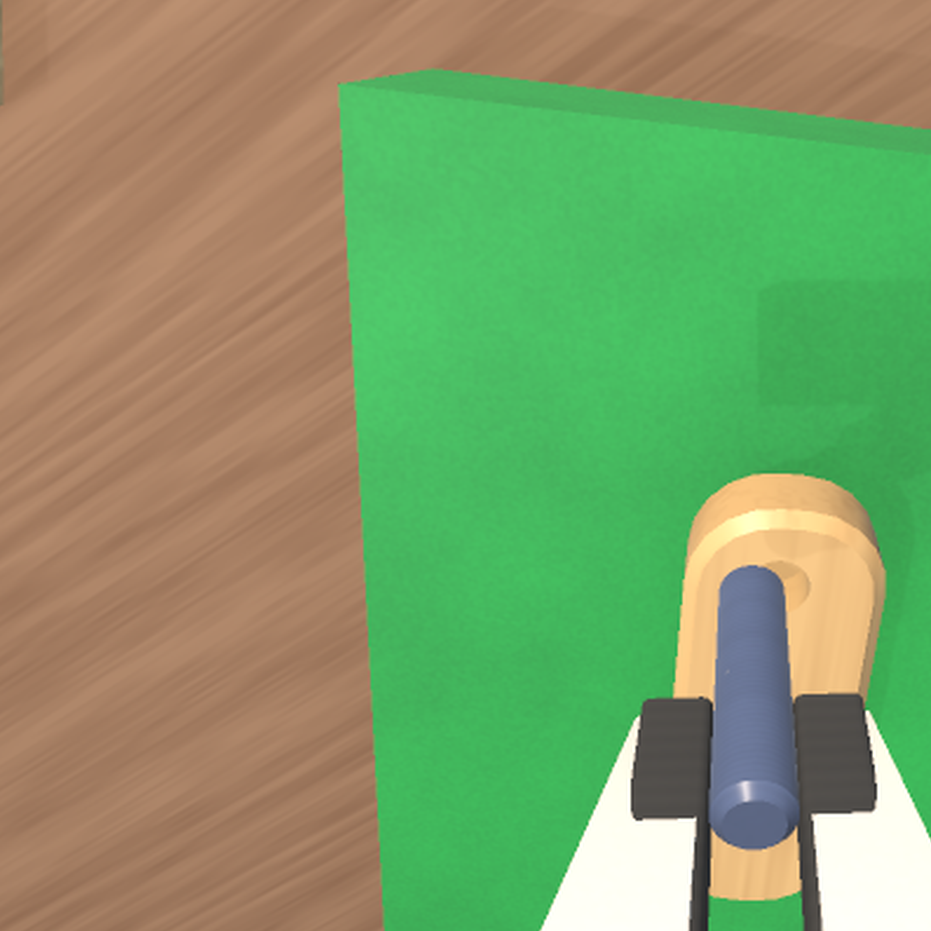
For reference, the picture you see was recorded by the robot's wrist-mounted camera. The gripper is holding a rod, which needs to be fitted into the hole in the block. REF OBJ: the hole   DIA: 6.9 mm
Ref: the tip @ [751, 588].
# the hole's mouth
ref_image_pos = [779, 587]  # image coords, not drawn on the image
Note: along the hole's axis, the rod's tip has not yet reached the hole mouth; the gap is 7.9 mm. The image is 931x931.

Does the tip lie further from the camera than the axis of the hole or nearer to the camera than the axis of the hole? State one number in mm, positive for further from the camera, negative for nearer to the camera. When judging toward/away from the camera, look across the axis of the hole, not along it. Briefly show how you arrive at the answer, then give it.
Tip at [751, 588], hole at [779, 587]
Gap along the axis ≈ 7.9 mm
Pushed straight in, it lands at [751, 547]
Its miss has a component of 41.0 px nearer to the camera
Scale that way ≈ 7.85 px/mm
Offset = 41.0 / 7.85 = 5.2 mm
Final answer: -5.2
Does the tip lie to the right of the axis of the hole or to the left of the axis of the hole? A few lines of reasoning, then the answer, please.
Tip at [751, 588], hole at [779, 587]
Gap along the axis ≈ 7.9 mm
Pushed straight in, it lands at [751, 547]
Its miss has a component of 26.6 px to the left
Scale that way ≈ 9.12 px/mm
Offset = 26.6 / 9.12 = 2.9 mm
Final answer: left
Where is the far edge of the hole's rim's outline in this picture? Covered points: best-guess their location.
[780, 613]
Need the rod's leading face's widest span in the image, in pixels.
47
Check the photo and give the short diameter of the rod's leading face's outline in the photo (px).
40
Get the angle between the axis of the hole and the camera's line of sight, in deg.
33
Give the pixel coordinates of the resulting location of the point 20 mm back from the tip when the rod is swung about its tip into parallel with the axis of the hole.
[753, 724]
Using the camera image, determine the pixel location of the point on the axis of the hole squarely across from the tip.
[782, 630]
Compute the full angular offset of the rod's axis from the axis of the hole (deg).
0
